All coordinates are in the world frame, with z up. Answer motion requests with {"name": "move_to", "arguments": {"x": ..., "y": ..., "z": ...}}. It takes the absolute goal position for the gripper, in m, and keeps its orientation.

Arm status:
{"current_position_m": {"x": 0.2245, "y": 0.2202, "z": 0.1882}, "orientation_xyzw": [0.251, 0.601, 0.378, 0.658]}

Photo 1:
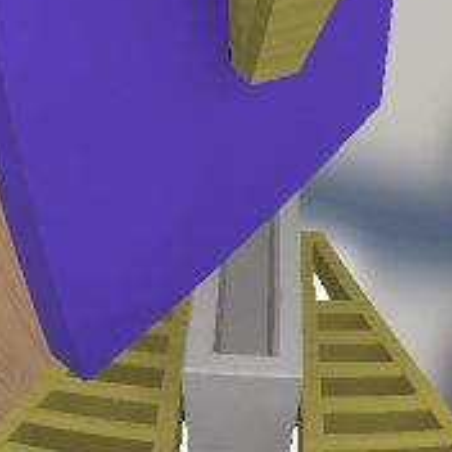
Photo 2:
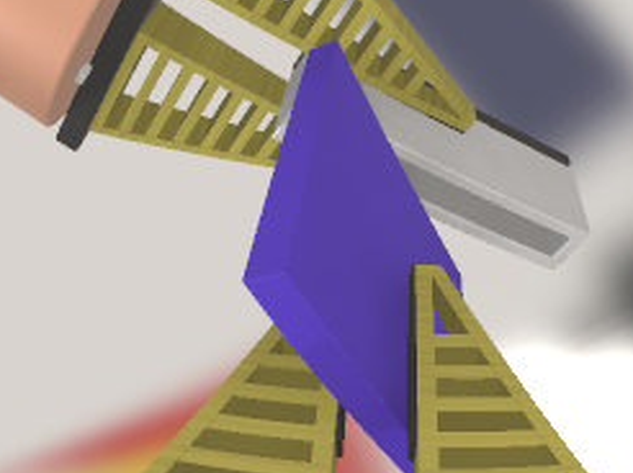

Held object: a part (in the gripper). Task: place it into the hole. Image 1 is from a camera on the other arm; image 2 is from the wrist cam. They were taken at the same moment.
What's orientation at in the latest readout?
[0.251, 0.601, 0.378, 0.658]
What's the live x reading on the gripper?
0.2245 m
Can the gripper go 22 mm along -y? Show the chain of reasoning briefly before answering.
Now at {"x": 0.2245, "y": 0.2202, "z": 0.1882}
Move by {"x": 0.0000, "y": -0.0220, "z": 0.0000}
x: 0.2245 + 0.0000 = 0.2245
y: 0.2202 - 0.0220 = 0.1982
z: 0.1882 + 0.0000 = 0.1882
=> {"name": "move_to", "arguments": {"x": 0.2245, "y": 0.1982, "z": 0.1882}}
